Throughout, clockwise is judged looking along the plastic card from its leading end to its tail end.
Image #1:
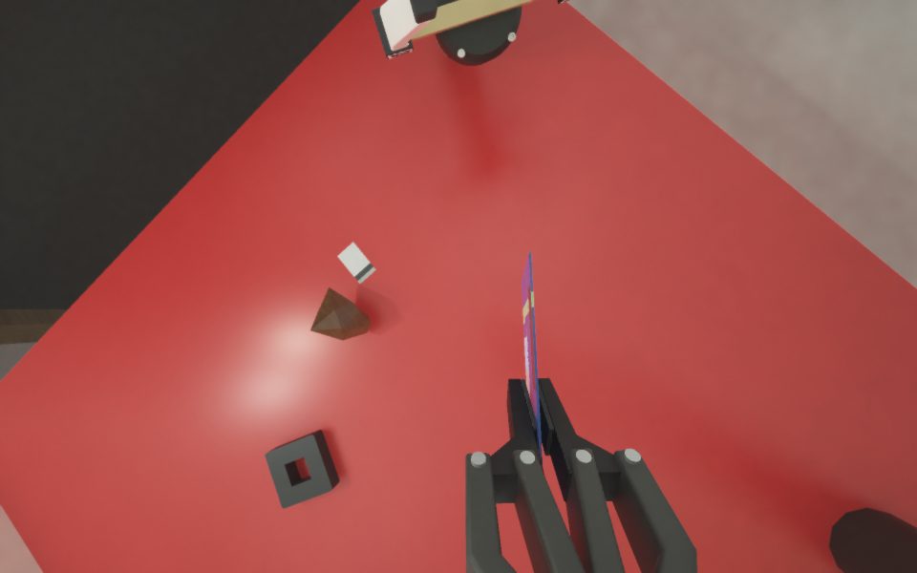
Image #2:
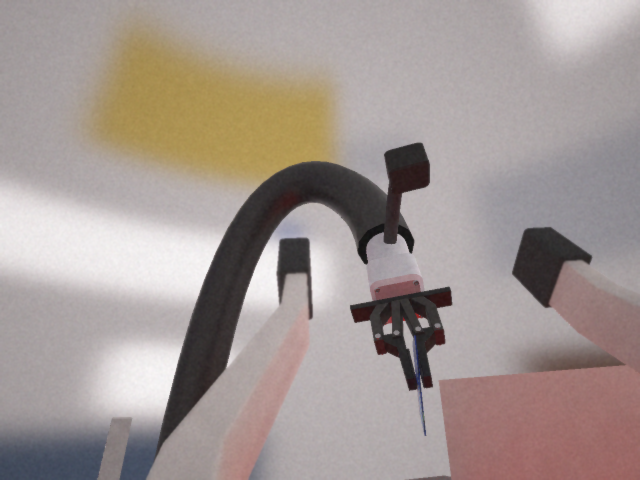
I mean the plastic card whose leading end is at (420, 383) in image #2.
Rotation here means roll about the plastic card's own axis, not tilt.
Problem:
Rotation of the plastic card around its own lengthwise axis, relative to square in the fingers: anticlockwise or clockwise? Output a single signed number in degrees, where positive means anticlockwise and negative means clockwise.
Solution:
-8

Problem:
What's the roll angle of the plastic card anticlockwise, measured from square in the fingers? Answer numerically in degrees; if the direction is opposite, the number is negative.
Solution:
-8
